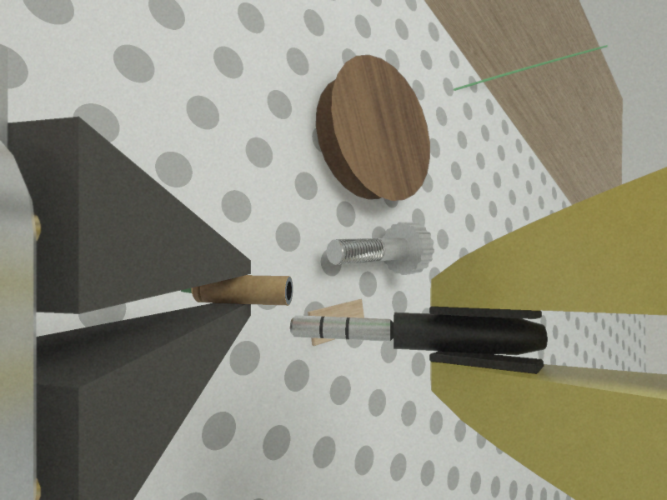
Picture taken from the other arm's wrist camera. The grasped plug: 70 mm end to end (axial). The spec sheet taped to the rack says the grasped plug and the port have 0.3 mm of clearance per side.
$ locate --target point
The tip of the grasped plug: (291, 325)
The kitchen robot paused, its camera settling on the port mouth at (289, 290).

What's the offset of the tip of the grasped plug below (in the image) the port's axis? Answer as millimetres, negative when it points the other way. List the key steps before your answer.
Leading end at (291, 325), port at (289, 290)
Gap along the axis ≈ 6.8 mm
Pushed straight in, it lands at (269, 324)
Its miss has a component of 34.6 px toward the bottom of the picture
Scale that way ≈ 3.09 px/mm
Offset = 34.6 / 3.09 = 11.2 mm
=> +11.2
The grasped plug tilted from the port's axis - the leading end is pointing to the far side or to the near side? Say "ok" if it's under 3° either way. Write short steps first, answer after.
Leading end at (291, 325)
50 mm back along its center line: (466, 333)
If it were straight, that would be at (466, 333)
The difference has a component of 0.0 px to the far side
At about 0.65 px/mm, that's 0.0 / 0.65 = 0.0 mm
Its tail end leans asin(0.0 / 50) = 0° that way
=> ok
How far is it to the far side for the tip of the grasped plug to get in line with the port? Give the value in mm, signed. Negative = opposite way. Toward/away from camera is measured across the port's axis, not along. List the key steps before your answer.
Leading end at (291, 325), port at (289, 290)
Gap along the axis ≈ 6.8 mm
Pushed straight in, it lands at (269, 324)
Its miss has a component of 17.1 px to the near side
Scale that way ≈ 0.91 px/mm
Offset = 17.1 / 0.91 = 18.8 mm
=> +18.8
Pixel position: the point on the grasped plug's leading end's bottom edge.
(291, 333)
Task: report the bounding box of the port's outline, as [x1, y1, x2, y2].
[286, 281, 291, 300]
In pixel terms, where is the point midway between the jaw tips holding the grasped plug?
(436, 332)
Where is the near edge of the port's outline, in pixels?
(286, 290)
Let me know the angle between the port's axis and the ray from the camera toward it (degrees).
74°
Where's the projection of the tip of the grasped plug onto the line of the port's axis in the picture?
(307, 291)
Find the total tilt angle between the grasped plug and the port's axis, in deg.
0°
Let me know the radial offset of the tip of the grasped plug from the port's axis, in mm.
22.0 mm
